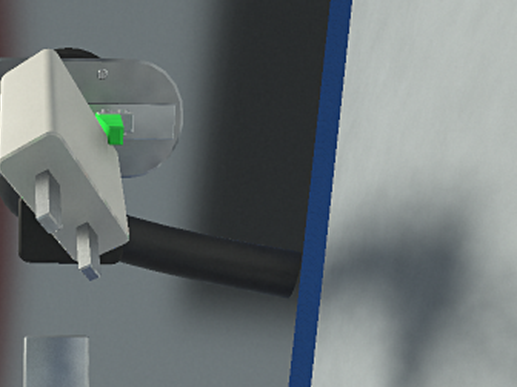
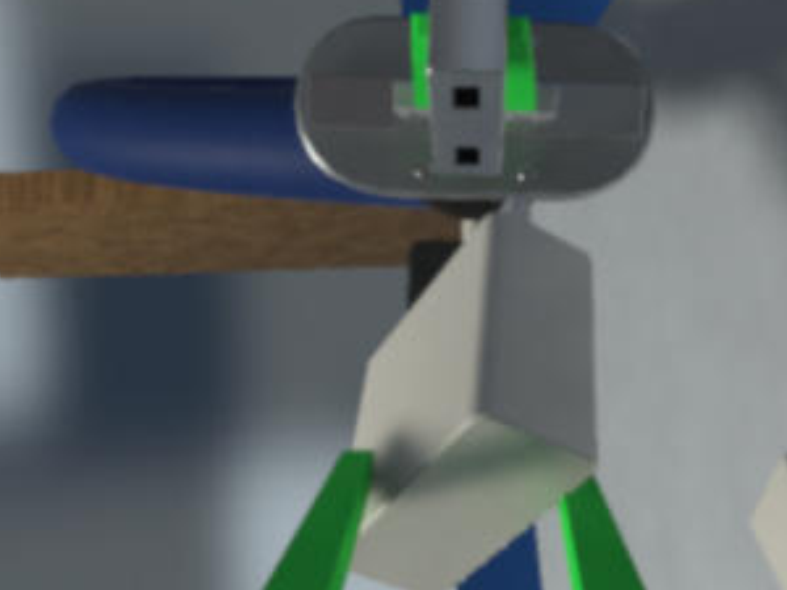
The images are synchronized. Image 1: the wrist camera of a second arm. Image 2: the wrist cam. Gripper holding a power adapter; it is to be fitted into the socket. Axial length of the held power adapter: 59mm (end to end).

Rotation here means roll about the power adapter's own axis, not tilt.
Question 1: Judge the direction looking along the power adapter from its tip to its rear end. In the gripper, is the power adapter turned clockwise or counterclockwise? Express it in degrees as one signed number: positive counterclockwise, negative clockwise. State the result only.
31

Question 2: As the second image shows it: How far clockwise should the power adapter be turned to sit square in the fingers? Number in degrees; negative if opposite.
-31
